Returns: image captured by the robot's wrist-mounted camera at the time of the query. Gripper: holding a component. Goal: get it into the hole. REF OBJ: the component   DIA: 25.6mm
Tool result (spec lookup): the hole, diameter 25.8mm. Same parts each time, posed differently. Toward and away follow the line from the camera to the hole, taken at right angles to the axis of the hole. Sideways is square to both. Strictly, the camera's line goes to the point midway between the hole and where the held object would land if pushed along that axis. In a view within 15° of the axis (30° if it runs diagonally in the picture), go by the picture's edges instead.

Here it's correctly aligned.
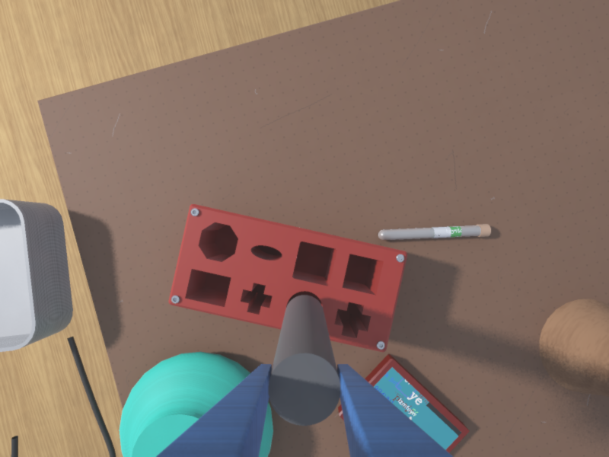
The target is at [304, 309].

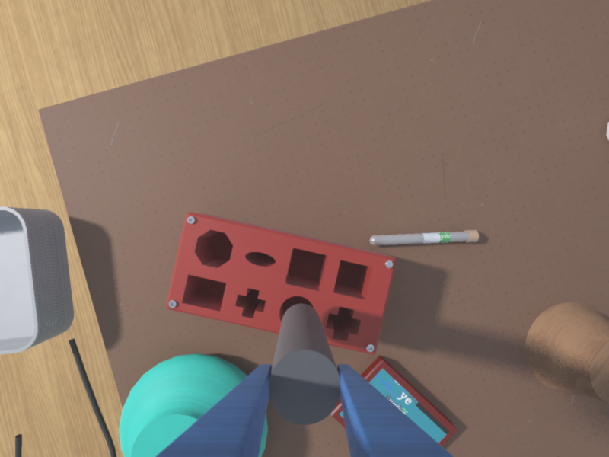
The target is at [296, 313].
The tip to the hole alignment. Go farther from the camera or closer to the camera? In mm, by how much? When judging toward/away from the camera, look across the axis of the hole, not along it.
0.3 mm closer
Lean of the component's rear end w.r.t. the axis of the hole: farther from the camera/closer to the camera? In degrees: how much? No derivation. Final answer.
5° closer
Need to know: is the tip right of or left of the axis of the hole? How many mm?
3.4 mm right
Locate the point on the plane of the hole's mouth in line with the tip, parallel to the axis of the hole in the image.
[301, 314]
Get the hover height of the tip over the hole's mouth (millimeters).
20.0

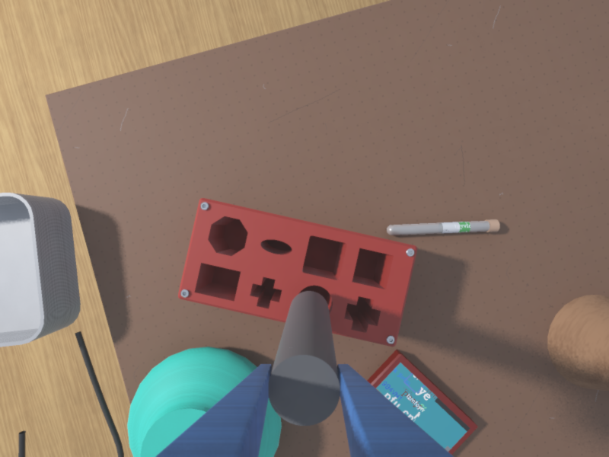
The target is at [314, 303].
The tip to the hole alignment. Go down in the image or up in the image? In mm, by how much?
1.3 mm up
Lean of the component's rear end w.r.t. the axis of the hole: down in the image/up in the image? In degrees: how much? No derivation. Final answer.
2° down
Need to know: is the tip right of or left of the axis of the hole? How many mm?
3.6 mm left
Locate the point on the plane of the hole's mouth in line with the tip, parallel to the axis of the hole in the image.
[308, 305]
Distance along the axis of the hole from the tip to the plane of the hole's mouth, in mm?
Hard to tell from nearly end-on: about 8 to 30 mm. A look from the side would settle it.

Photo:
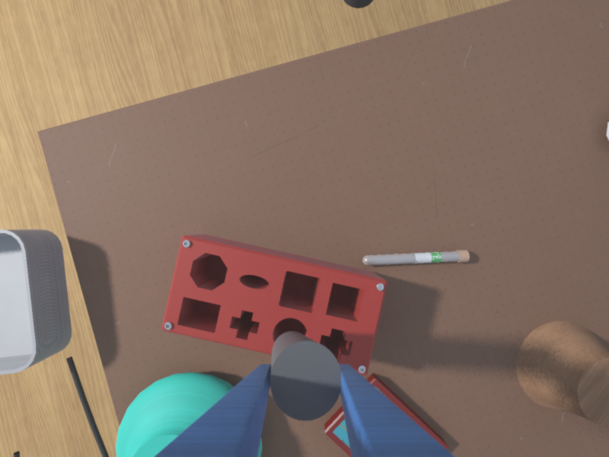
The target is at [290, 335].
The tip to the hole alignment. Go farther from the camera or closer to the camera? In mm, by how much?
0.4 mm closer
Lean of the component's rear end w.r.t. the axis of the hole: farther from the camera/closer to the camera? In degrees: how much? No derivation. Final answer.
18° closer
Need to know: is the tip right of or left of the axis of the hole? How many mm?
2.6 mm right
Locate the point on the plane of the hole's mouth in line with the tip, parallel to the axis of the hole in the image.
[293, 336]
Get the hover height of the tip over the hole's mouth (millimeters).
28.1

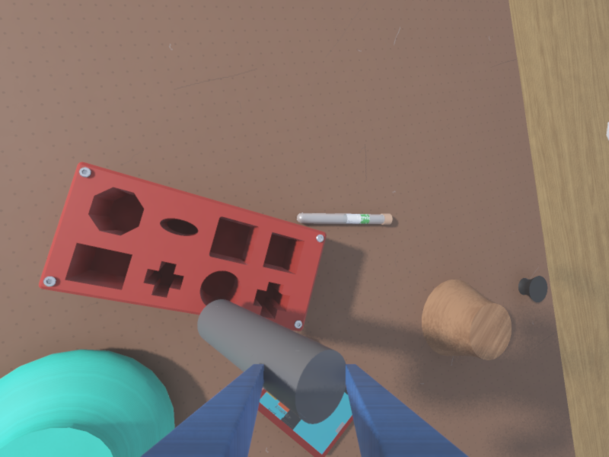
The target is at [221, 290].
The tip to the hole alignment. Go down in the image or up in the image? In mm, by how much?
15.2 mm up
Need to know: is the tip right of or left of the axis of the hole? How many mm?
2.3 mm left
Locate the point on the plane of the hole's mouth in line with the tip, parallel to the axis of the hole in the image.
[217, 314]
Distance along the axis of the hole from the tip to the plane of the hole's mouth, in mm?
Hard to tell from nearly end-on: about 10 to 32 mm. A look from the side would settle it.

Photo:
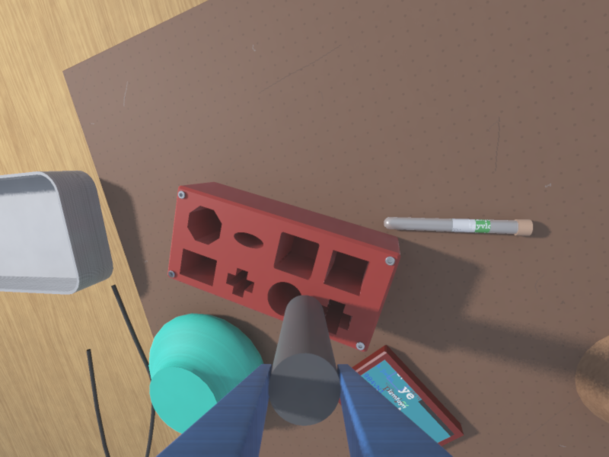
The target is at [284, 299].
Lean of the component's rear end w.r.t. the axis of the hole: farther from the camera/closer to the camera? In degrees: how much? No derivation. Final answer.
19° closer
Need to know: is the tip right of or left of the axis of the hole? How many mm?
16.4 mm right
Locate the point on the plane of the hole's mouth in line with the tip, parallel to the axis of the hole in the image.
[306, 310]
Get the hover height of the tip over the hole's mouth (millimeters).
6.1

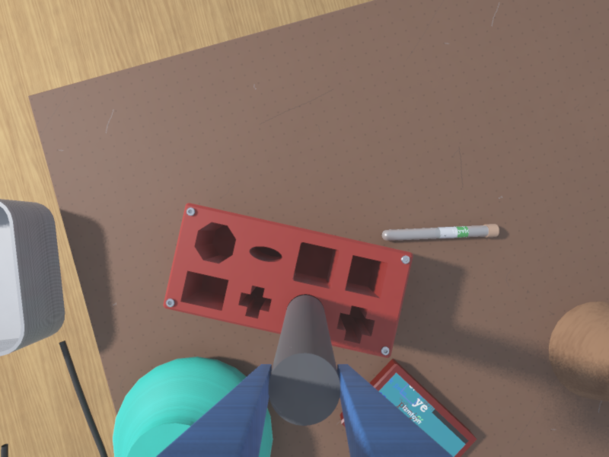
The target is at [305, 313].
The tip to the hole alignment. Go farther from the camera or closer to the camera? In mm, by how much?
0.0 mm
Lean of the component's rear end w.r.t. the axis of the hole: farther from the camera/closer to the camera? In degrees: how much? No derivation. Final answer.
0°
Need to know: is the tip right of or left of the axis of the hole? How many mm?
0.0 mm
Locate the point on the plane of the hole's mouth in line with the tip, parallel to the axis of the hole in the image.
[305, 313]
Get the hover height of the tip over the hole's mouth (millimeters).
2.6

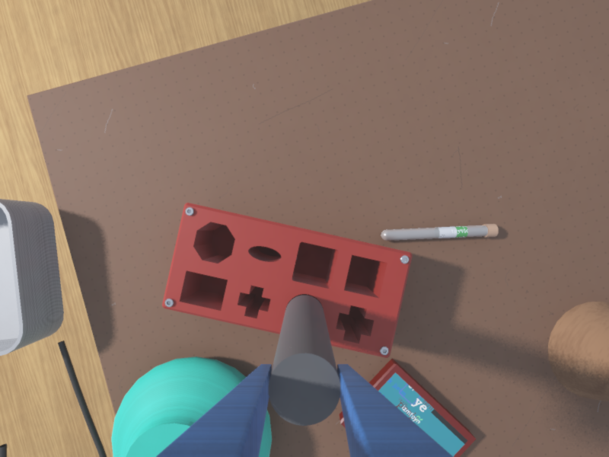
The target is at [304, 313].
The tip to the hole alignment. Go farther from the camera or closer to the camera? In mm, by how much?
0.0 mm
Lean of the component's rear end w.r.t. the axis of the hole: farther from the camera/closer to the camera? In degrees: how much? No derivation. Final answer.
0°
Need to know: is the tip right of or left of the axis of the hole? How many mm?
0.0 mm
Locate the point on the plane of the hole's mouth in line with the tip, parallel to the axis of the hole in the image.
[304, 313]
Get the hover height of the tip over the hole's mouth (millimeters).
2.4
